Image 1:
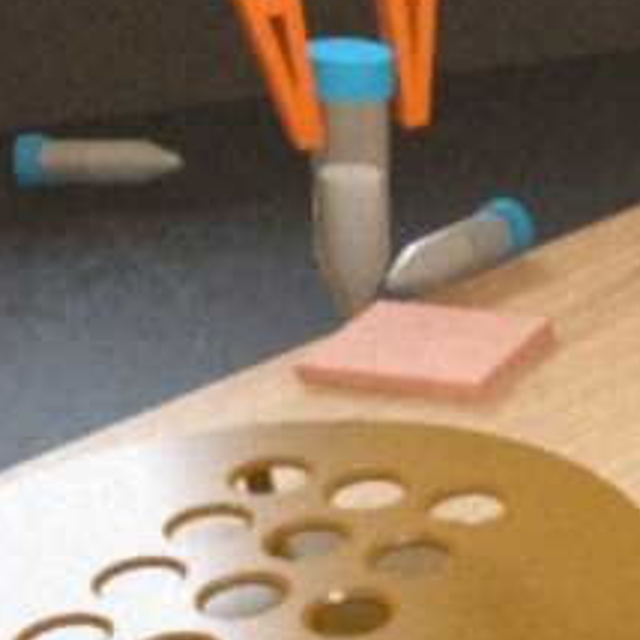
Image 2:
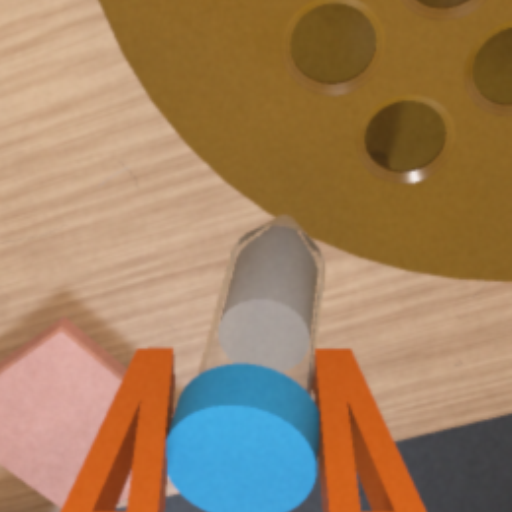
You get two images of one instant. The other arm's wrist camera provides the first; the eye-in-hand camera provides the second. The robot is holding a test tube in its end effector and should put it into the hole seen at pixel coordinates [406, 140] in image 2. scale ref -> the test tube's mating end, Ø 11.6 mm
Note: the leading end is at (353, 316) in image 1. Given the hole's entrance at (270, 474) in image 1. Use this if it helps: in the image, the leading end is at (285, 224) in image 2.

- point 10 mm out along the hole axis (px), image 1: (260, 421)
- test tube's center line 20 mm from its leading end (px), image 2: (268, 313)
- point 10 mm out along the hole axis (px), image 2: (414, 174)
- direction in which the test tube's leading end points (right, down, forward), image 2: [0.12, -0.52, 0.85]
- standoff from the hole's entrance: 24.7 mm
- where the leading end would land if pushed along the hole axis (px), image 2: (283, 133)
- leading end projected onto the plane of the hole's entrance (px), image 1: (374, 449)
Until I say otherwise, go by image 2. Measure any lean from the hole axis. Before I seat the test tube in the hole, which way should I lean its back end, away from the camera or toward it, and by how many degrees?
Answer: Away from the camera, by 5 degrees.
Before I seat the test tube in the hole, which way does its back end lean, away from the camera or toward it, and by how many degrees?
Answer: Toward the camera, by 5 degrees.
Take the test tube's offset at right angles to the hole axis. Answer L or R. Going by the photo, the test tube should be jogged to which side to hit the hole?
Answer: R
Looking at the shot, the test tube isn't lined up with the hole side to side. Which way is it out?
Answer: Left
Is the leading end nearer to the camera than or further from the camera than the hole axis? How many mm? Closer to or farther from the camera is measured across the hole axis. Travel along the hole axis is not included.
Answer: 4.1 mm nearer
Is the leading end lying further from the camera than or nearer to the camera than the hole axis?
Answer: nearer
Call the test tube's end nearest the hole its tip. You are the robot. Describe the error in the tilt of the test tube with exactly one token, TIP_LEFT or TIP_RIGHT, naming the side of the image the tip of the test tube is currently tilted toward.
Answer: TIP_RIGHT
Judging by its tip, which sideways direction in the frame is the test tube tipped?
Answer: Right
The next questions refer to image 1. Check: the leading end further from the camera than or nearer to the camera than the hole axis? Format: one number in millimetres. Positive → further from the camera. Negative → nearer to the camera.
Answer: 4.3
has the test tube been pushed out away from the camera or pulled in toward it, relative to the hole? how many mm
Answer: pushed out away from the camera, 4.3 mm
